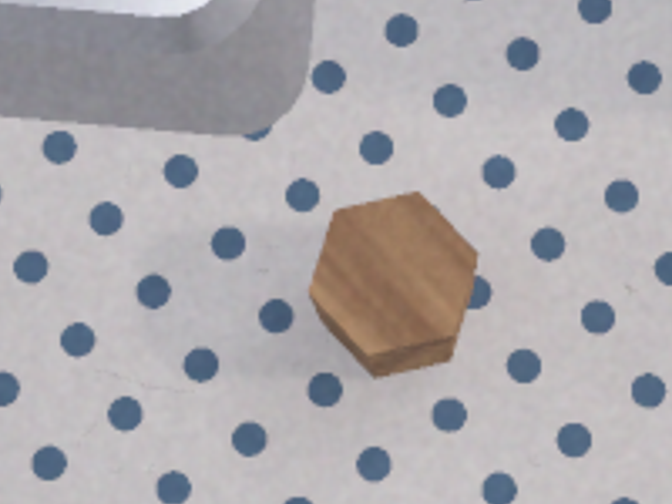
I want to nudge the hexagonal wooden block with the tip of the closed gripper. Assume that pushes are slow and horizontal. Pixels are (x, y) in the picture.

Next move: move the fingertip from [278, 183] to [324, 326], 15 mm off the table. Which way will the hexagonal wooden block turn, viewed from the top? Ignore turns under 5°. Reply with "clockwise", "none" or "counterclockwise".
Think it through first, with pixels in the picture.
In the picture, it goes mostly down.
The center of mass is at [395, 289].
The push's line passes left of the center of mass.
Pushing down, left of the center of mass, turns it counterclockwise.
Answer: counterclockwise
